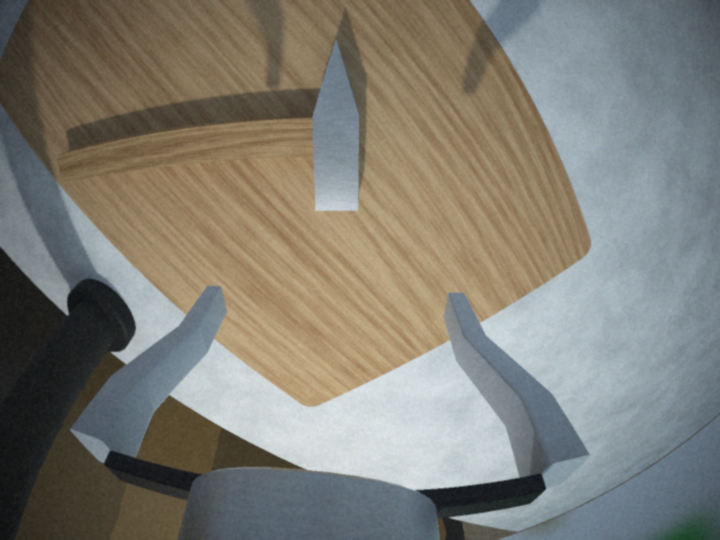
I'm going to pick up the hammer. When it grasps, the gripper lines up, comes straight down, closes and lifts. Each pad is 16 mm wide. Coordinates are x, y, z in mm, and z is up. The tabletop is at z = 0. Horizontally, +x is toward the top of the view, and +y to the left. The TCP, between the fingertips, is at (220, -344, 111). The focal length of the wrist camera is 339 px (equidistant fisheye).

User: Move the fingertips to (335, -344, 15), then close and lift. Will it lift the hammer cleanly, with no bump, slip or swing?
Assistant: No.
